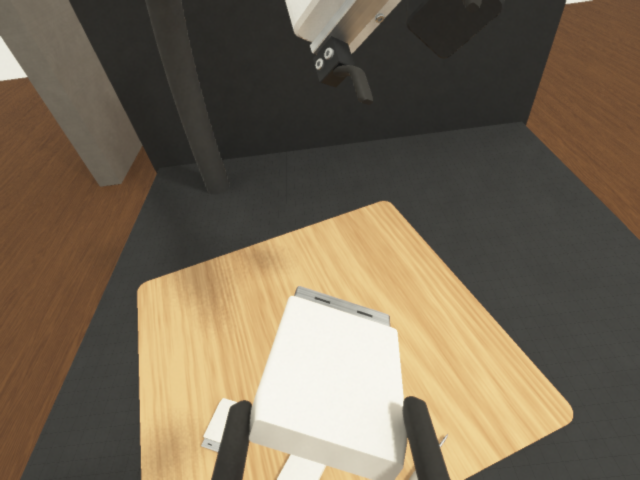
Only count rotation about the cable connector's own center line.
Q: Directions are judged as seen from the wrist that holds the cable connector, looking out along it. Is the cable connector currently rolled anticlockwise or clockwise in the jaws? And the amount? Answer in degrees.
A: Clockwise, 18 degrees

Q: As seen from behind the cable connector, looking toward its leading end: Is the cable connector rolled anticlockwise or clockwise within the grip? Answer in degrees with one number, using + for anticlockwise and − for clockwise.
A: -18

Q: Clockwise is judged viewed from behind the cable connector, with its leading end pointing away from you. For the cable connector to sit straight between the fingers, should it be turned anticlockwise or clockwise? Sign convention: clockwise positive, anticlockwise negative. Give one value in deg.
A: -18
